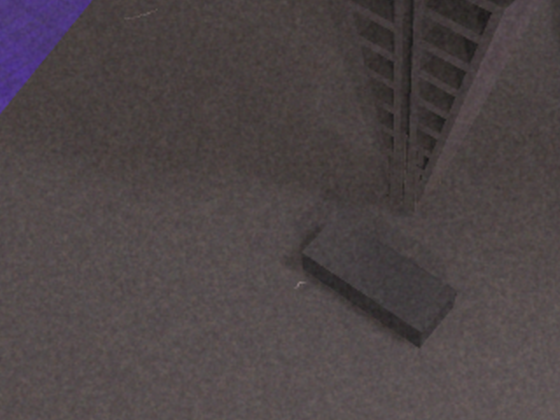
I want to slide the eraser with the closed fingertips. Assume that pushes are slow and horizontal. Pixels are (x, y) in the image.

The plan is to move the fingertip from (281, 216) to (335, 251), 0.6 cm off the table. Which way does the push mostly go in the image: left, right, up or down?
right

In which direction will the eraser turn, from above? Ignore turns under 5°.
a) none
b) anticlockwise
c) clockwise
a
